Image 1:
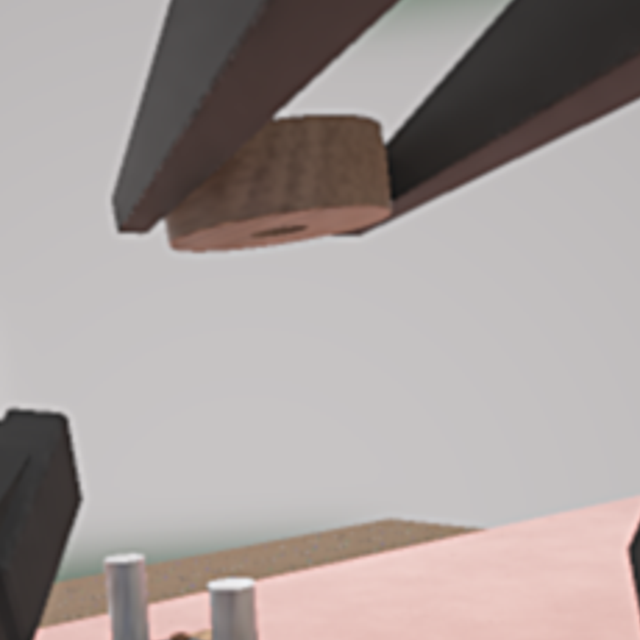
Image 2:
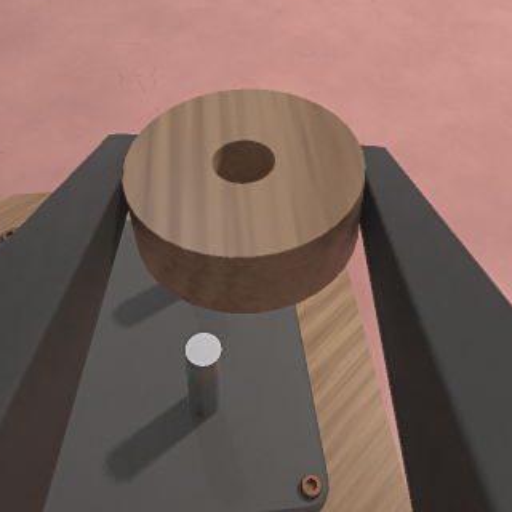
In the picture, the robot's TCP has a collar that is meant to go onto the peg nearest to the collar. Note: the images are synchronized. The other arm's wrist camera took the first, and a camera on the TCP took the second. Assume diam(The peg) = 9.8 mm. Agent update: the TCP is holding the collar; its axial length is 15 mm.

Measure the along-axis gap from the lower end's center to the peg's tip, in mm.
68.1

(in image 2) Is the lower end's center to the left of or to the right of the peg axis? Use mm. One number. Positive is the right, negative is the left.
9.3

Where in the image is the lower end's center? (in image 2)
(246, 218)

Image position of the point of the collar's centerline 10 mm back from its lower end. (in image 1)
(272, 176)

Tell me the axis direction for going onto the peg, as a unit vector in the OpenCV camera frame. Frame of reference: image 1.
[0.06, 0.98, 0.19]

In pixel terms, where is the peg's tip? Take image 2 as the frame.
(203, 349)

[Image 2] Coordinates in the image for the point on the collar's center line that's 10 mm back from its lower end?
(244, 181)

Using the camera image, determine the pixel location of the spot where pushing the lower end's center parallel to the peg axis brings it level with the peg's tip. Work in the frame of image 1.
(298, 584)

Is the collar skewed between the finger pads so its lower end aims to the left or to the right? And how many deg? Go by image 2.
4° right

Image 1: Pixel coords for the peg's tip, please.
(231, 583)

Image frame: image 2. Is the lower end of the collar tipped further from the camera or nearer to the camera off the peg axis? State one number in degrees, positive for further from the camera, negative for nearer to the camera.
-2

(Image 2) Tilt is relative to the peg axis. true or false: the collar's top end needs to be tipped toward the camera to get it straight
true

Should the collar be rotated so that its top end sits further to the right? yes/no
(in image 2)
yes

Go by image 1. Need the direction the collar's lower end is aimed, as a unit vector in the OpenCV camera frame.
[0.14, 0.97, 0.19]

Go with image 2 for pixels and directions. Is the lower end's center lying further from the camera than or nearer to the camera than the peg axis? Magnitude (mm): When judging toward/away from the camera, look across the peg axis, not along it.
10.9 mm nearer

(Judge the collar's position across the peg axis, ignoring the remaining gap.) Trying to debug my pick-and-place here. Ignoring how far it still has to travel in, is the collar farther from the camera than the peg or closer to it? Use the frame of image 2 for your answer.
Closer

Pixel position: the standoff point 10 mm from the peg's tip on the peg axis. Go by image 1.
(228, 536)

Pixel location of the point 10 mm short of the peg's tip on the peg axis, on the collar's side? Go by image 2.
(202, 329)

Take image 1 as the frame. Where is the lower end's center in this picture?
(279, 231)

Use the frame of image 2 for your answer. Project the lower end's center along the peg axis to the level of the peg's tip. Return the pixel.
(237, 387)

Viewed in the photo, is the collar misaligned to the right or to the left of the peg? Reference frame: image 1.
Right

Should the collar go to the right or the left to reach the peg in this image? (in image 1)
The left
